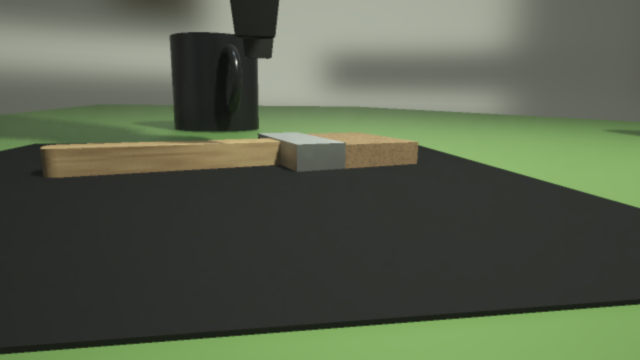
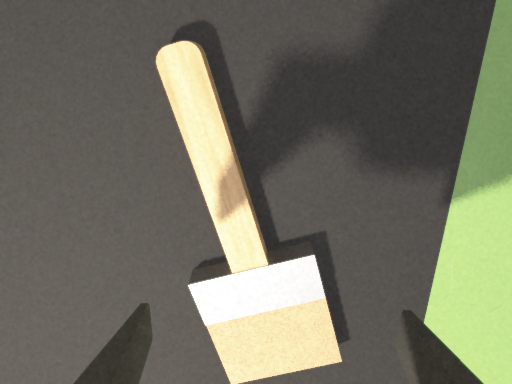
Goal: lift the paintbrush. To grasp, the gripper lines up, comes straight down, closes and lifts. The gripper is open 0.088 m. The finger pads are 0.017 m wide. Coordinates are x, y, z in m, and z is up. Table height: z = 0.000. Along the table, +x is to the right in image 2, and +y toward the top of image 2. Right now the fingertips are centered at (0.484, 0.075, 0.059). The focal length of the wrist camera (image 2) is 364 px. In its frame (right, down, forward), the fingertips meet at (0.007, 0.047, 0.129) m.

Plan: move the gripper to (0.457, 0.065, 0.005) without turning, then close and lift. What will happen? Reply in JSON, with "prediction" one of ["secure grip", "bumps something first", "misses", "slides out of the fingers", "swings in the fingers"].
{"prediction": "bumps something first"}

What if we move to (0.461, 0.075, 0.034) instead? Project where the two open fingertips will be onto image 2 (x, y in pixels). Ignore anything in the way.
(111, 278) and (321, 284)

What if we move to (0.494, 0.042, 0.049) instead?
(191, 369) and (403, 374)

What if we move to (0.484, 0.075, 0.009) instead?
(178, 248) and (360, 253)
